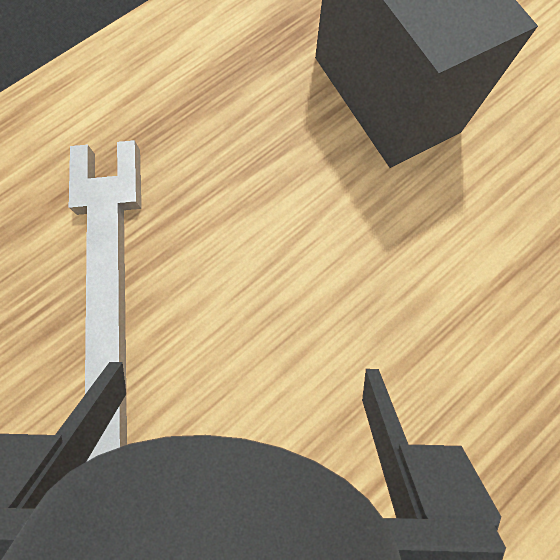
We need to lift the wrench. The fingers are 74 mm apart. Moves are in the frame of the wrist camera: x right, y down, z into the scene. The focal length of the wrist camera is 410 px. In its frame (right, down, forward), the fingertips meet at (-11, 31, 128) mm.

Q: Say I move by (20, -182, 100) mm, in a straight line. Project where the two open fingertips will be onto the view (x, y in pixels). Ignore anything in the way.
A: (229, 6) and (362, 10)

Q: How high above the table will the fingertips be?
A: 68 mm

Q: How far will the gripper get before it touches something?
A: About 195 mm
